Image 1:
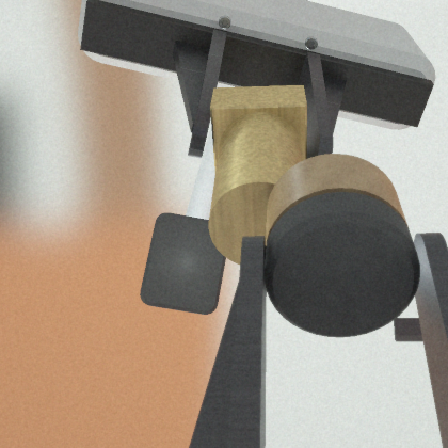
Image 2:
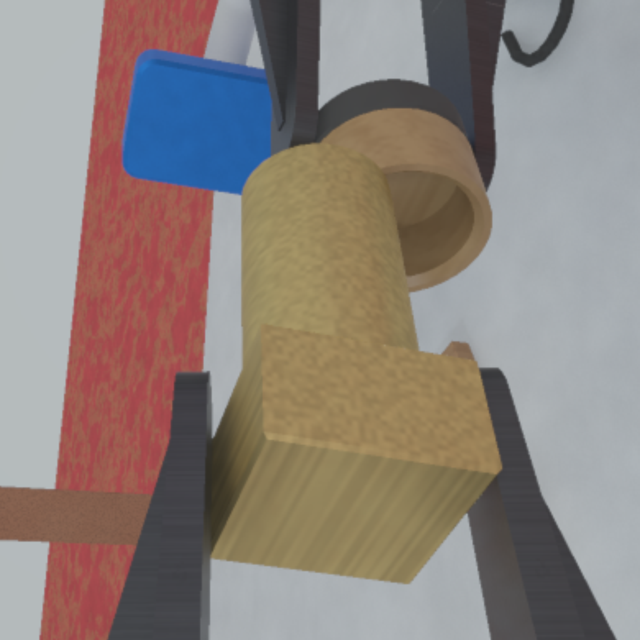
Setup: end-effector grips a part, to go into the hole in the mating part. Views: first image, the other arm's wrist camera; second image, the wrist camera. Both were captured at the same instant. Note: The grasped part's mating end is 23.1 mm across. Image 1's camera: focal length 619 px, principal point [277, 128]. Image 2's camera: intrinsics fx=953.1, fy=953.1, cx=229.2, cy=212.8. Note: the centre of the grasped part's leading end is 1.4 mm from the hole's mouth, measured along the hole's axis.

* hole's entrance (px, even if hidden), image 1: [332, 212]
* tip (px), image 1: [260, 226]
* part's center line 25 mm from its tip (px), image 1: [260, 172]
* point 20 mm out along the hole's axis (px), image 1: [326, 168]
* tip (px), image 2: [315, 202]
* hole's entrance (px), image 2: [401, 233]
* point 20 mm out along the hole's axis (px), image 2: [423, 327]
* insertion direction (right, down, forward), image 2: [-0.02, -0.67, 0.74]
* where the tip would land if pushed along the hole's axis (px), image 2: [314, 196]
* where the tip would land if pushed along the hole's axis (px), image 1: [259, 230]
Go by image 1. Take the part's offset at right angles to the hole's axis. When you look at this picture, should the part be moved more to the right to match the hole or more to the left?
right
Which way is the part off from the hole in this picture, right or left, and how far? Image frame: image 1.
Left, 16.3 mm
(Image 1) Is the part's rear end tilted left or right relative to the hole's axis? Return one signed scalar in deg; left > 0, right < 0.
1.4
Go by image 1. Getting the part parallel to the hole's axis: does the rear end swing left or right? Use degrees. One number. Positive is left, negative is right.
-1.4
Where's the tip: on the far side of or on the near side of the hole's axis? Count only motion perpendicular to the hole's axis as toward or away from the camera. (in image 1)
far side
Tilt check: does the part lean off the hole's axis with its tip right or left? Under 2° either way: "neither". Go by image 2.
neither
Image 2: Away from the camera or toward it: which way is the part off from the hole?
toward
